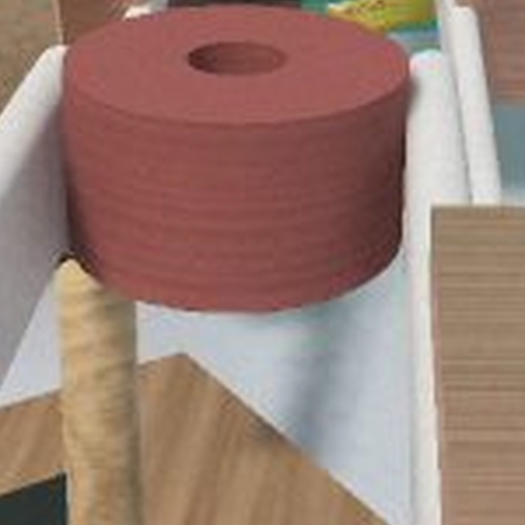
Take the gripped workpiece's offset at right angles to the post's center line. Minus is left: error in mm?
13.2 mm
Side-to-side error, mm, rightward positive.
13.2 mm
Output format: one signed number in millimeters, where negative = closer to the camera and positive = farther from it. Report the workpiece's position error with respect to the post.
-15.3
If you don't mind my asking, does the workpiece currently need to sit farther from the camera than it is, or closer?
farther
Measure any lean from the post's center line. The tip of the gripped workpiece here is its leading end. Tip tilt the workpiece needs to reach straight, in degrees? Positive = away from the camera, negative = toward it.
-2°
